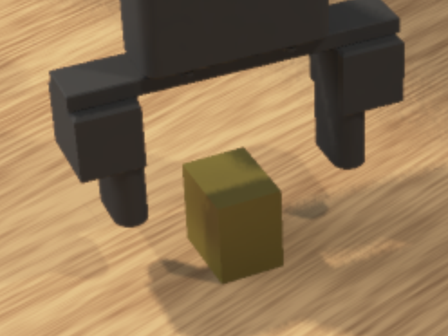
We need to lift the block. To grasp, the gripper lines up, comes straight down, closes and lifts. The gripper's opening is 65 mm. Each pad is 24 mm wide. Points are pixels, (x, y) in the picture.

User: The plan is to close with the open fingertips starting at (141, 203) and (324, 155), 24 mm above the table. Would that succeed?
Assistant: Yes
